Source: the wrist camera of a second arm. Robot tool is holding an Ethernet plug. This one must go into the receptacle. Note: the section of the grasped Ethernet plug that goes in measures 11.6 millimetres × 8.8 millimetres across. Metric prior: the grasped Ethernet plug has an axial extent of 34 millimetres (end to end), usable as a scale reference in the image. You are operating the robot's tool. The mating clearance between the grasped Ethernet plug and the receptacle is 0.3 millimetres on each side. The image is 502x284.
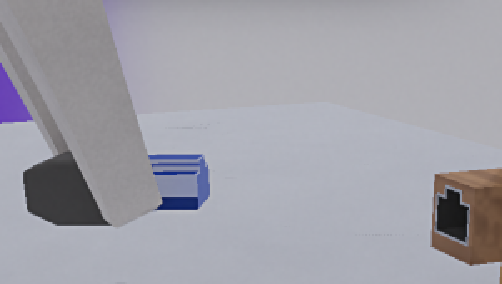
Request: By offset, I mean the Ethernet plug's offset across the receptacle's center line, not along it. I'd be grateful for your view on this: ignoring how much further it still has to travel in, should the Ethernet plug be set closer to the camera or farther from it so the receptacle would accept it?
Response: farther
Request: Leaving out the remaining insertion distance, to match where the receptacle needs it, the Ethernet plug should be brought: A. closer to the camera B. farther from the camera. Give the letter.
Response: B
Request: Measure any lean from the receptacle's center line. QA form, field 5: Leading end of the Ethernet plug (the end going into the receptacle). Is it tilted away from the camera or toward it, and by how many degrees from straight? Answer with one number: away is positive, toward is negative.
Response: -30°
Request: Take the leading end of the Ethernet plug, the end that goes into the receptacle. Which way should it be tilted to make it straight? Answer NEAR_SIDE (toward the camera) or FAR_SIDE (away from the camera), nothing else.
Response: FAR_SIDE
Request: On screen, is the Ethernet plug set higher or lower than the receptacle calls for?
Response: higher
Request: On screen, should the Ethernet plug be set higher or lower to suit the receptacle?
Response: lower
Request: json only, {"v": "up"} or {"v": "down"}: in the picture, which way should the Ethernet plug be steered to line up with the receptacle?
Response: {"v": "down"}
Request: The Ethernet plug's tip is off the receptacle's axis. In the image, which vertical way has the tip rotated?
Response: Down
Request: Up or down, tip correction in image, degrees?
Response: Up 5°
